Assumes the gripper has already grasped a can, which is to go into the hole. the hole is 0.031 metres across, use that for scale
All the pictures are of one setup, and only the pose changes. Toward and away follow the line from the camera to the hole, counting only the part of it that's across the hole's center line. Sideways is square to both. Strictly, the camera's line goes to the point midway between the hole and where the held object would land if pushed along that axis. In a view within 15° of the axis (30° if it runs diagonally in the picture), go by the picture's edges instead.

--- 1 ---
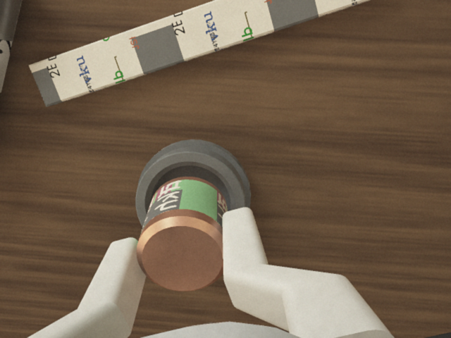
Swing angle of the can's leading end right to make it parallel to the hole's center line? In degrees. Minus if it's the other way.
8
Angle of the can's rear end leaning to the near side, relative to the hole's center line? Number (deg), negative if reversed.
-8
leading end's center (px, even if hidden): x=189, y=208
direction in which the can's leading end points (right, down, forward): [-0.02, -0.43, 0.90]

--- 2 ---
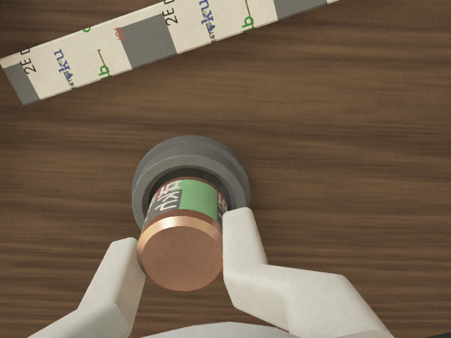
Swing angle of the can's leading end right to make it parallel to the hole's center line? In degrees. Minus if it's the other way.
0
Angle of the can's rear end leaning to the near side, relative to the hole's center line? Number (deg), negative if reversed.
0
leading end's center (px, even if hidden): x=189, y=208
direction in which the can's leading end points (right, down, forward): [-0.02, -0.43, 0.90]

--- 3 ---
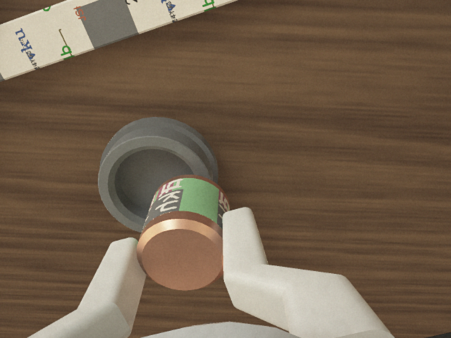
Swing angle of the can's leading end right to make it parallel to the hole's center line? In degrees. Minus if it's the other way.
-1
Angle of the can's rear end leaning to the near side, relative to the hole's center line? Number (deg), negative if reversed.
-2
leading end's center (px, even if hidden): x=191, y=205
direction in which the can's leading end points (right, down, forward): [0.02, -0.49, 0.87]
